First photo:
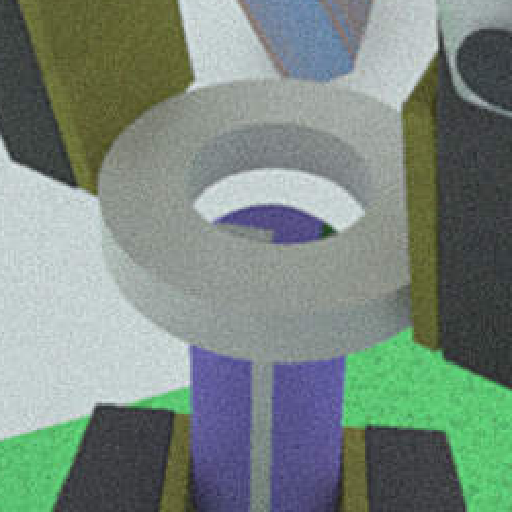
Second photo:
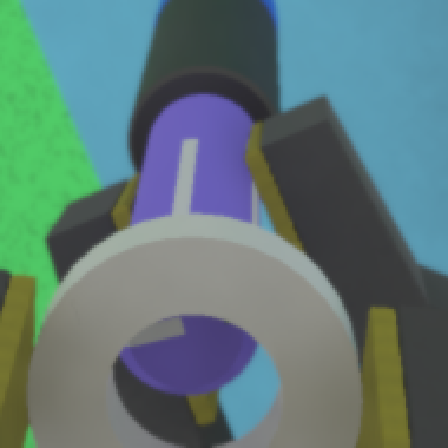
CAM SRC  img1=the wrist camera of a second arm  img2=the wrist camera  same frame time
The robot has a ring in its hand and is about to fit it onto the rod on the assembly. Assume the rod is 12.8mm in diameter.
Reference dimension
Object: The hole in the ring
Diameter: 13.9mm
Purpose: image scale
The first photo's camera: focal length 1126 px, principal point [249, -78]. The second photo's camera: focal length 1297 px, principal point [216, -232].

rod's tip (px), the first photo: [270, 245]
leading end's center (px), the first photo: [277, 227]
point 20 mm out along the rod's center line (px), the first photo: [275, 24]
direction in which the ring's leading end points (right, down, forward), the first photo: [-0.02, 0.90, 0.43]
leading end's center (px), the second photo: [196, 367]
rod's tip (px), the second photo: [185, 333]
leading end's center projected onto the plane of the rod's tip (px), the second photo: [198, 346]
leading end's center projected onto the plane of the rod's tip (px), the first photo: [276, 259]
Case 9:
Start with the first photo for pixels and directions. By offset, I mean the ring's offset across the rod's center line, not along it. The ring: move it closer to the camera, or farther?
Farther
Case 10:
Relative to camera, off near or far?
Near
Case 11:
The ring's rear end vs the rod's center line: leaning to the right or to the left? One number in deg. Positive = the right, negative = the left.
+1
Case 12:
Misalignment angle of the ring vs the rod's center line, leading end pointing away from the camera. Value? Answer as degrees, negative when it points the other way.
-1
